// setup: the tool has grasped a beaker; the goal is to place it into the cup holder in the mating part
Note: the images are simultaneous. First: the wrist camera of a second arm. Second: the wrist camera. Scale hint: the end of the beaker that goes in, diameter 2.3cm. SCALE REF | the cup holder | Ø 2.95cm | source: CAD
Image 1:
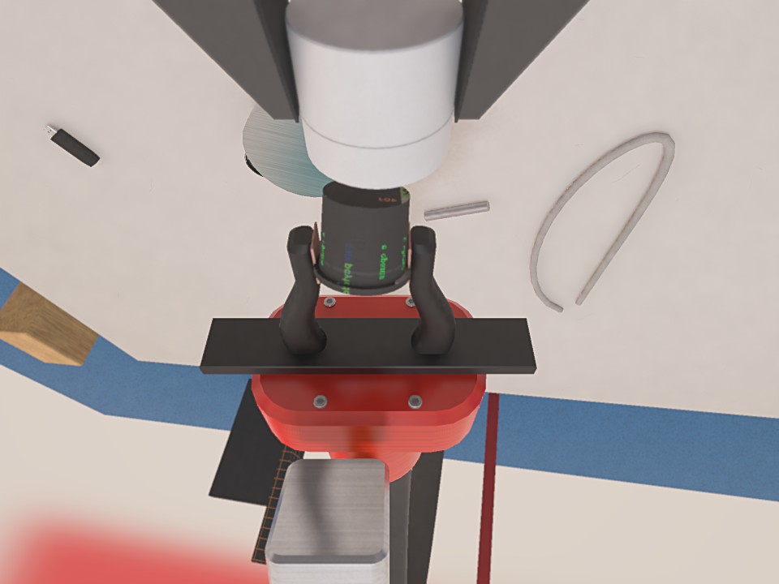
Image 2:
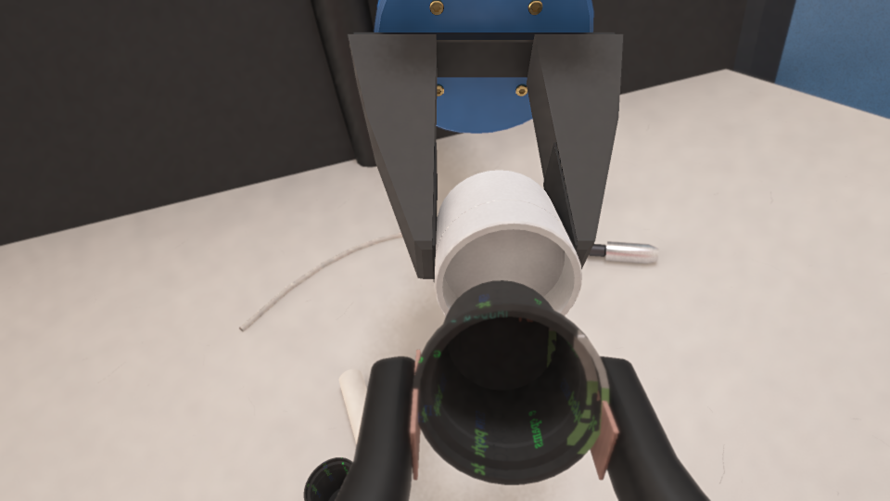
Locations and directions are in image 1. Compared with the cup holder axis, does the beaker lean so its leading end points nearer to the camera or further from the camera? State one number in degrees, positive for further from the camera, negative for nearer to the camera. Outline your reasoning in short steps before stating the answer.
Leading end at (366, 191)
20 mm back along its center line: (363, 259)
If it were straight, that would be at (369, 243)
The difference has a component of 18.7 px nearer to the camera
At about 2.58 px/mm, that's 18.7 / 2.58 = 7.2 mm
Its back end leans asin(7.2 / 20) = 21° that way, so its leading end points further from the camera
Final answer: 21
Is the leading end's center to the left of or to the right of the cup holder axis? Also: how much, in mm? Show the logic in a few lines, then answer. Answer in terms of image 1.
Leading end at (366, 191), cup holder at (377, 142)
Gap along the axis ≈ 15.6 mm
Pushed straight in, it lands at (364, 140)
Its miss has a component of 13.7 px to the left
Scale that way ≈ 4.25 px/mm
Offset = 13.7 / 4.25 = 3.2 mm
Final answer: Left, 3.2 mm
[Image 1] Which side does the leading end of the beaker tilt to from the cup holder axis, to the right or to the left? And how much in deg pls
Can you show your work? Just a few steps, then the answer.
Leading end at (366, 191)
20 mm back along its center line: (363, 259)
If it were straight, that would be at (369, 243)
The difference has a component of 6.3 px to the left
At about 3.44 px/mm, that's 6.3 / 3.44 = 1.8 mm
Its back end leans asin(1.8 / 20) = 5° that way, so its leading end points to the right
Final answer: Right, 5°
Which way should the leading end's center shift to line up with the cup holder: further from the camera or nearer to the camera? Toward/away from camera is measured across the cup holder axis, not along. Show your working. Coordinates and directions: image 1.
Image 1: leading end at (366, 191), cup holder at (377, 142)
Image 2: leading end at (500, 337), cup holder at (508, 287)
Let g be the gap along the axis, d the offset away from image 1's camera, and s the offset to the right in image 1
s ≈ -3.2 mm
In image 1 it looks 12.2 mm out along the axis: 0.81 g - 0.58 d - 0.01 s = 12.2
In image 2 it looks 9.4 mm out along the axis: 0.6 g + 0.77 d + 0.22 s = 9.4
Solving: g = 15.7 mm, d = 0.9 mm
Final answer: Nearer
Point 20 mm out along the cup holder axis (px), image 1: (379, 206)
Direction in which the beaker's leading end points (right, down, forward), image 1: [0.07, -0.85, -0.52]
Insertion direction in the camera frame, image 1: [0.00, -0.60, -0.80]
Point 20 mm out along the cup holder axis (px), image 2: (521, 350)
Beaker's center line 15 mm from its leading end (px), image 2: (505, 371)
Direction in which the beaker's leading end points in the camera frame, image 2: [0.07, -0.17, 0.98]
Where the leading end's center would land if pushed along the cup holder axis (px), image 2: (493, 289)
